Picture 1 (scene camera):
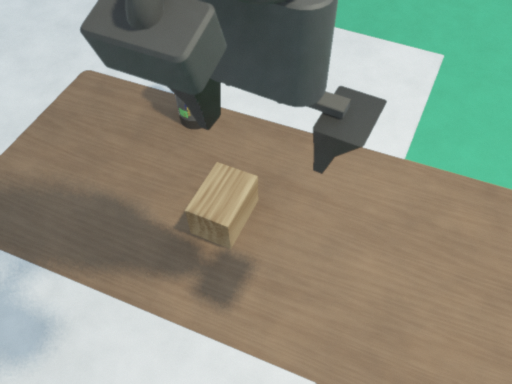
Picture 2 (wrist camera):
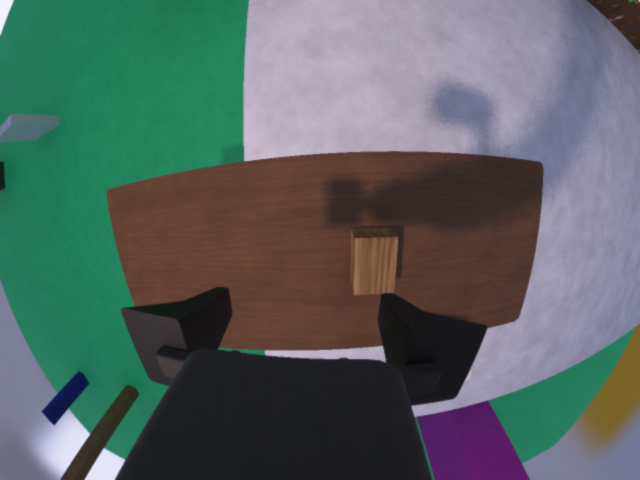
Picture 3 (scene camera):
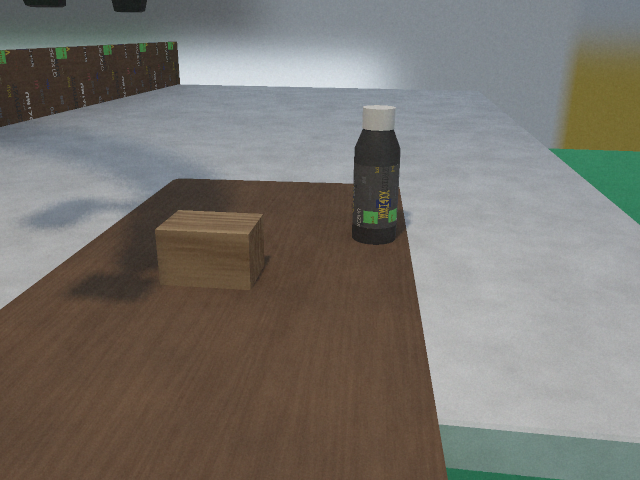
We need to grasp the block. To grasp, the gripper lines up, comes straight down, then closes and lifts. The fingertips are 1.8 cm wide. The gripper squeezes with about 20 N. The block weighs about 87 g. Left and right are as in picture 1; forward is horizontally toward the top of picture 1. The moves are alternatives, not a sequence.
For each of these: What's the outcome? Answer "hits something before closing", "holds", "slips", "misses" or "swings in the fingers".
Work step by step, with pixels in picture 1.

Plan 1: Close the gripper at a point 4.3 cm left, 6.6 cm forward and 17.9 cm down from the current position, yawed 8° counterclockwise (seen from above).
Open fingertips: [191, 200] and [259, 220]
Their height above the table: 1.0 cm
Way in: clear.
The fingers overlap it by 3.3 cm from their tips.
Width at the pads: 5.0 cm
Once gripped, the pads press on it about 5° from head-on.
Weight: about 87 g
Center of mass: [223, 204], 0.2 cm horizontally from the middle of where it's gripped
The pads can hold that.
Answer: holds

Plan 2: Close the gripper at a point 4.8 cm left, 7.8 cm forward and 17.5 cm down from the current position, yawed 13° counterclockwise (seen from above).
Open fingertips: [186, 191] and [256, 205]
Their height above the table: 1.4 cm
Way in: clear.
The fingers overlap it by 2.9 cm from their tips.
Width at the pads: 4.8 cm
Once gripped, the pads press on it head-on.
Weight: about 87 g
Center of mass: [223, 204], 1.2 cm horizontally from the middle of where it's gripped
The pads can hold that.
Answer: holds
